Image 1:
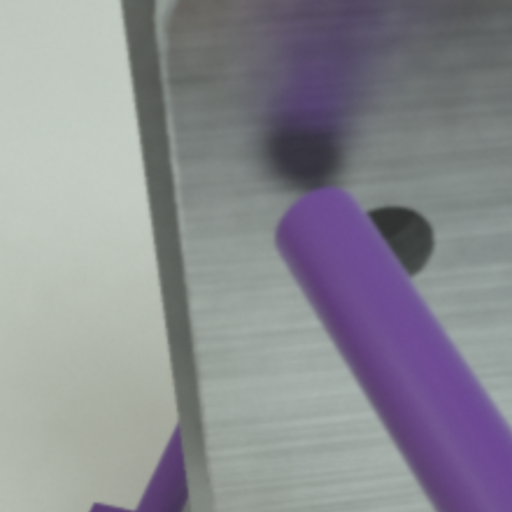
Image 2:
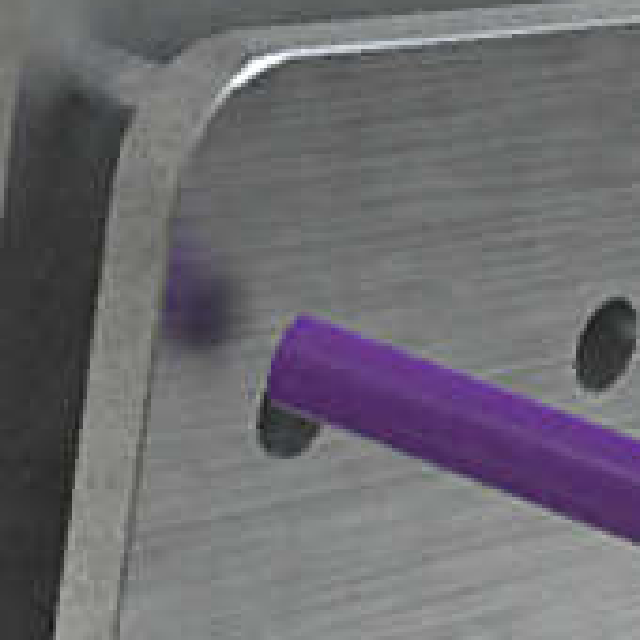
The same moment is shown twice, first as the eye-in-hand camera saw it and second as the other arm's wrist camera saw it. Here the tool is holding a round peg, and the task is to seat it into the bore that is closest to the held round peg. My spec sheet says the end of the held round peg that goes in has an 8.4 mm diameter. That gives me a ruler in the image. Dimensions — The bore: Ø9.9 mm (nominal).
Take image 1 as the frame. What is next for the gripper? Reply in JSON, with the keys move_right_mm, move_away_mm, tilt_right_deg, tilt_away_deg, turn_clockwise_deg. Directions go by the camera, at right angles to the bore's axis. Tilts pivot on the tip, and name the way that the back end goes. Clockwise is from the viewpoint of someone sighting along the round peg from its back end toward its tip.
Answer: {"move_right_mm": 5.6, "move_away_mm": 8.8, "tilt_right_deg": -14, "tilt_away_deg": -8, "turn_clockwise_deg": 0}
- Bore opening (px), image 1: (385, 248)
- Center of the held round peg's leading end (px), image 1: (317, 227)
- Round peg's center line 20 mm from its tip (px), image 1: (417, 382)
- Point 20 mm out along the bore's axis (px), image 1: (427, 391)
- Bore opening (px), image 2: (294, 407)
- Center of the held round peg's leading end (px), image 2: (291, 359)
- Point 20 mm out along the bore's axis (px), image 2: (462, 478)
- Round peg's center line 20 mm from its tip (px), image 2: (494, 437)
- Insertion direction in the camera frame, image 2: [-0.73, -0.37, 0.58]
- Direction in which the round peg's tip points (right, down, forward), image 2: [-0.87, -0.37, 0.33]
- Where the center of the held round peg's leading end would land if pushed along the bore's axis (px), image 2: (249, 341)
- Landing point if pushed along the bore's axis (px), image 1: (309, 193)
